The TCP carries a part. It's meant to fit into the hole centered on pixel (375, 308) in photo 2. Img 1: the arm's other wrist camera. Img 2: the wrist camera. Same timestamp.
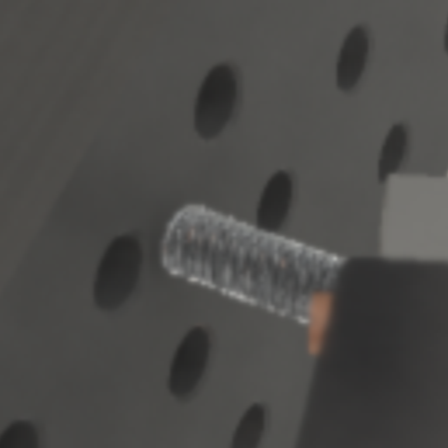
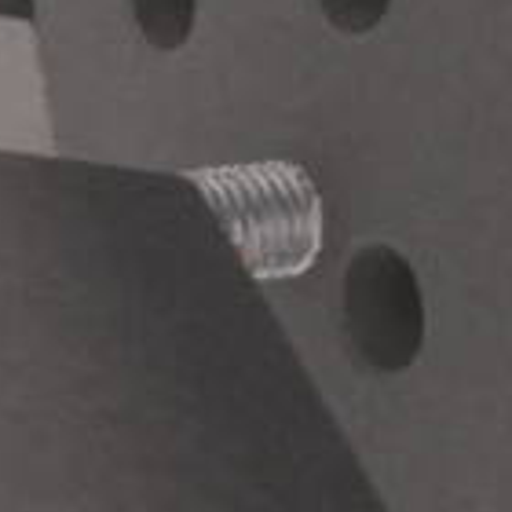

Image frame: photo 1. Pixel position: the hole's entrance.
(122, 274)
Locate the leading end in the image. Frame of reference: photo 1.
(180, 237)
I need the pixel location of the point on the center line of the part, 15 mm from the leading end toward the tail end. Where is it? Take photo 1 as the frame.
(296, 280)
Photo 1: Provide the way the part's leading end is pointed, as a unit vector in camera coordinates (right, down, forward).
[-0.89, -0.31, 0.34]
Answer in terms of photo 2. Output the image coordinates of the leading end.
(289, 217)
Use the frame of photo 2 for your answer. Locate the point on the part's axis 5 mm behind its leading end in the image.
(231, 224)
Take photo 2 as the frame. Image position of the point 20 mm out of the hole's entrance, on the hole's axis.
(122, 348)
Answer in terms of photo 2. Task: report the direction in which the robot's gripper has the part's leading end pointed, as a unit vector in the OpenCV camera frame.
[0.87, -0.08, 0.48]
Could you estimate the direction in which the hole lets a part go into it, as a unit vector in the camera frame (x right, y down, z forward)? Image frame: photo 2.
[0.89, -0.10, 0.44]
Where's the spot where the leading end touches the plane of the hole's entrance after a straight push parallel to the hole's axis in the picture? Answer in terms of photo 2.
(293, 216)
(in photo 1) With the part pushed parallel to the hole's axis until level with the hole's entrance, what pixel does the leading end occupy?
(178, 237)
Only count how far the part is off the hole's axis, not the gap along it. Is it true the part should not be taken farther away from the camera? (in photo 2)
Yes
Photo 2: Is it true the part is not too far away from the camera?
No
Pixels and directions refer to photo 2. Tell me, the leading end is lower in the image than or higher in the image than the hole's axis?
Higher
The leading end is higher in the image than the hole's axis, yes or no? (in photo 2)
Yes
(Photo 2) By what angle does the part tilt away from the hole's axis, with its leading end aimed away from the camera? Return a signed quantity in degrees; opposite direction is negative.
2
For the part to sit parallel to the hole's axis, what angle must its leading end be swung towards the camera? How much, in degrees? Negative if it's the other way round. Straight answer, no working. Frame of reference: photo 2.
2
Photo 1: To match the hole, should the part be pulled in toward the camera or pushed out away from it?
Pulled in
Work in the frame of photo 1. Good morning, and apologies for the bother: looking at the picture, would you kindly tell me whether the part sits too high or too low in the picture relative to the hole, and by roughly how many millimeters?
Too high, by 5.7 mm
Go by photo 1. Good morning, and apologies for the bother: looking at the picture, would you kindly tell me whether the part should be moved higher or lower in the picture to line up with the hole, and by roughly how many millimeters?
Lower, by 5.7 mm
